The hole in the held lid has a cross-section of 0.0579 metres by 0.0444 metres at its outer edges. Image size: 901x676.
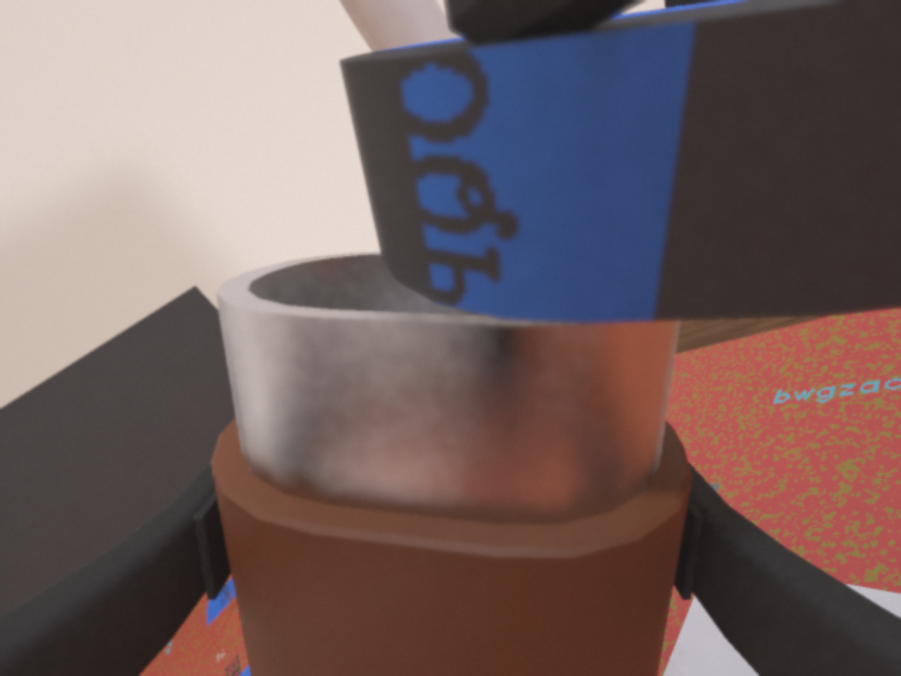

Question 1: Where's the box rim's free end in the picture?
(446, 275)
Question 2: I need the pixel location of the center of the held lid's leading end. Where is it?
(639, 213)
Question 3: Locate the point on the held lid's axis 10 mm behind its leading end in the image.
(648, 123)
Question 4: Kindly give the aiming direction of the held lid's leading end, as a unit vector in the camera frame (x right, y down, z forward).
[0.12, 0.83, 0.54]
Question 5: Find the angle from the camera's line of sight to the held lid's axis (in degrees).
70
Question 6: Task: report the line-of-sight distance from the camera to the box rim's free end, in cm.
6.2 cm
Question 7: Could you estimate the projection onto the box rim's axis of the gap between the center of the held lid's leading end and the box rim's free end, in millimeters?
8.1
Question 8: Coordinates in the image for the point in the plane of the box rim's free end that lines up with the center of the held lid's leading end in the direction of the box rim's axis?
(631, 280)
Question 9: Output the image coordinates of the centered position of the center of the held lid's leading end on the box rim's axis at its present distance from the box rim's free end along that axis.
(446, 212)
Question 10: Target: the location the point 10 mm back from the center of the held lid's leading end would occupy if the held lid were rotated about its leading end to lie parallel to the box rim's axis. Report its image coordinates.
(649, 121)
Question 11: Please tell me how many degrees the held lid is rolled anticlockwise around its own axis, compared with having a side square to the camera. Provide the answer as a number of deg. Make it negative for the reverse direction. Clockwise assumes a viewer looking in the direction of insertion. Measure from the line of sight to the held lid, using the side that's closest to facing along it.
14
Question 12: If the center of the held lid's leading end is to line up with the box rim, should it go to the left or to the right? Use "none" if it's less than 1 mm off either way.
Left
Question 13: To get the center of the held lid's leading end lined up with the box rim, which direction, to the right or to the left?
Left
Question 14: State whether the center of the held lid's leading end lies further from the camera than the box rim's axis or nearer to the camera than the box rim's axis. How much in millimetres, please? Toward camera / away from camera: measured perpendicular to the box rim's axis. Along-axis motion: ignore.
0.3 mm nearer
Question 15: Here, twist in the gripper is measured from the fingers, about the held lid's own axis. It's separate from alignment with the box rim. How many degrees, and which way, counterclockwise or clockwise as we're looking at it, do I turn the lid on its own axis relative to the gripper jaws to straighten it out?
33 degrees clockwise
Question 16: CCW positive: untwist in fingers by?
-33°
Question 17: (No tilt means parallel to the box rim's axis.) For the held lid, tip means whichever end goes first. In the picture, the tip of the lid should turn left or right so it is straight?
left
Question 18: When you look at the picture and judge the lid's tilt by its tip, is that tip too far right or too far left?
The tip is too far right.
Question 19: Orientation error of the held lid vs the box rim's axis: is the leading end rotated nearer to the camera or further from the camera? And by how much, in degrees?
16 degrees further
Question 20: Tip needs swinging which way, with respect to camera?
Toward the camera.
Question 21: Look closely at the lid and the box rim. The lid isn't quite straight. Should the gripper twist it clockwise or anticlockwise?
clockwise
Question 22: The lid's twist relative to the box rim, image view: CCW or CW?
CCW
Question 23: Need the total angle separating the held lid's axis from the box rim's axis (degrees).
17
